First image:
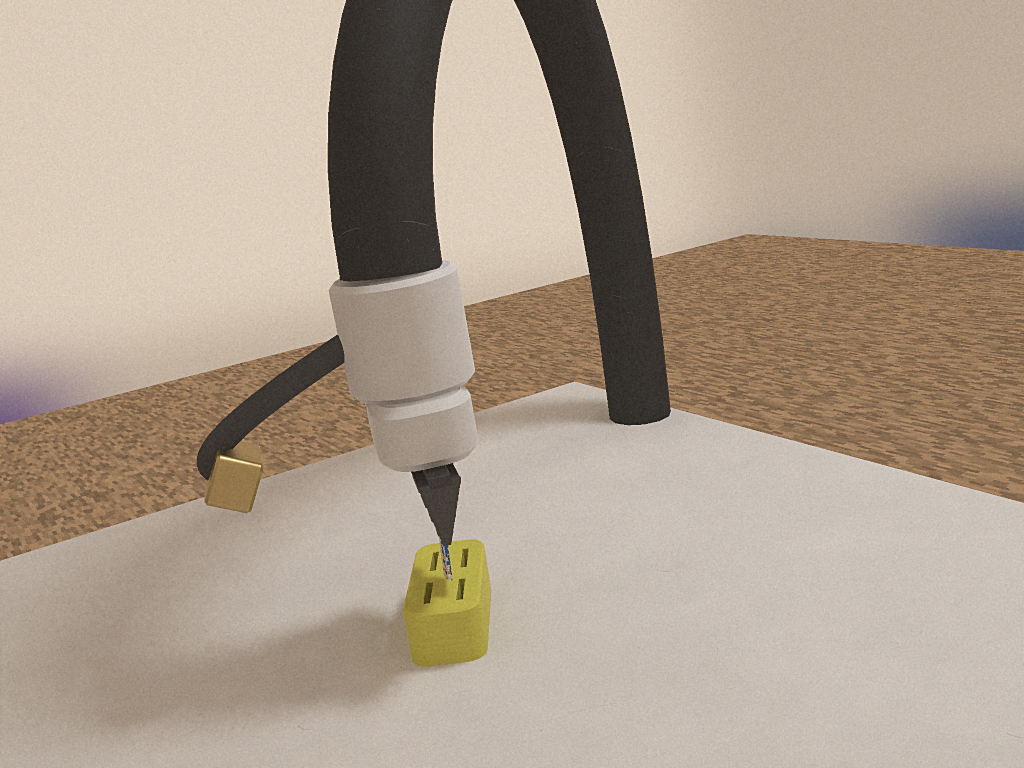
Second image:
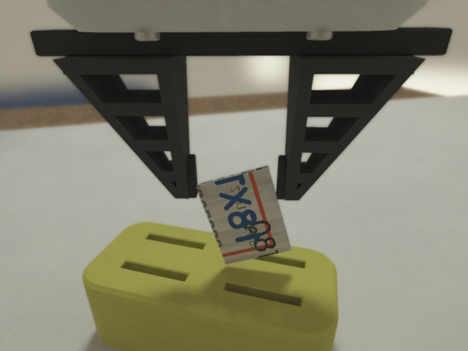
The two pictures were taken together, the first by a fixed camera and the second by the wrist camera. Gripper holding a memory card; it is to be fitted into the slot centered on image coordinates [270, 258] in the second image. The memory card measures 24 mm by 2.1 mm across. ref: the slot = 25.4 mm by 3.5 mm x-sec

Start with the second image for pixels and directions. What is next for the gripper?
Tilt the memory card's top 17° right, pivoting on its leading end. Twist it 13° clockwise, as seen from its top. Move the memory card 4.6 mm right and 5.6 mm to the far side. Then push it straight in.
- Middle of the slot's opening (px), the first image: (460, 588)
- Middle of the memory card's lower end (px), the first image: (448, 577)
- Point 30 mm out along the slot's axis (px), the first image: (452, 537)
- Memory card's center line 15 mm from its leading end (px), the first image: (444, 550)
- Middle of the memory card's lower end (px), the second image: (258, 256)
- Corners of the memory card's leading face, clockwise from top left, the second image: (226, 261), (291, 247), (291, 250), (225, 265)
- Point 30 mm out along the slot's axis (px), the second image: (275, 188)
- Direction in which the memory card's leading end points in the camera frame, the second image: [0.29, 0.89, 0.35]
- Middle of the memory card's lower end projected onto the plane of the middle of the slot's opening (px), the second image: (257, 267)
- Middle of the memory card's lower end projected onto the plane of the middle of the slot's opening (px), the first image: (449, 586)
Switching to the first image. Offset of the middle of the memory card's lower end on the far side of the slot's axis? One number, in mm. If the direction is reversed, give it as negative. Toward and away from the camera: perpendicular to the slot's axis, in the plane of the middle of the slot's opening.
4.6
